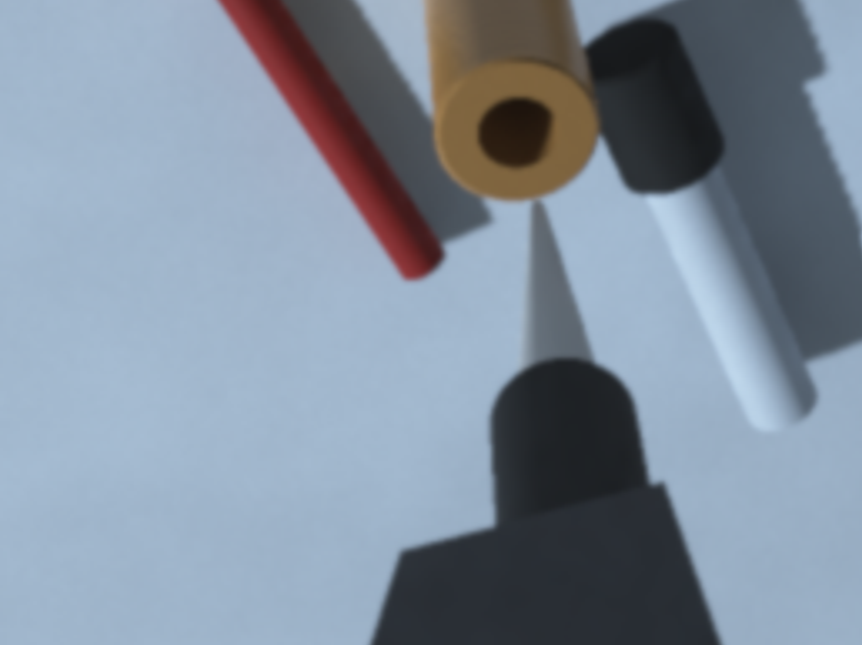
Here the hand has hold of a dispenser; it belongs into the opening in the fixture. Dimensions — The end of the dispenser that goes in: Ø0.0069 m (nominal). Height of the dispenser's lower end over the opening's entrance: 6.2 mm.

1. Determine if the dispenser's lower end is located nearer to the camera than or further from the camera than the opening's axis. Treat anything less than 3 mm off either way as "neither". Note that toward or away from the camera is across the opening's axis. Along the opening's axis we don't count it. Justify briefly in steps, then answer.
Leading end at [537, 207], opening at [517, 132]
Gap along the axis ≈ 6.2 mm
Pushed straight in, it lands at [531, 171]
Its miss has a component of 40.4 px further from the camera
Scale that way ≈ 9.77 px/mm
Offset = 40.4 / 9.77 = 4.1 mm
So: further

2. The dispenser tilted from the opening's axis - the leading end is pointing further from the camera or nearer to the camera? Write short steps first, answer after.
If it were straight, the dispenser would be seen about 32° from end-on
It's seen about 25° from end-on
Its tail end leans 32 - 25 = 7° nearer to the camera, so its leading end points further from the camera
So: further
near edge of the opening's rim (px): [512, 97]
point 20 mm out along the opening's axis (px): [537, 255]
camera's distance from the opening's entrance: 18.8 cm
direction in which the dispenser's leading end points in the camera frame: [-0.04, -0.29, 0.96]
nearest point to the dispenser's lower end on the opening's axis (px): [523, 168]
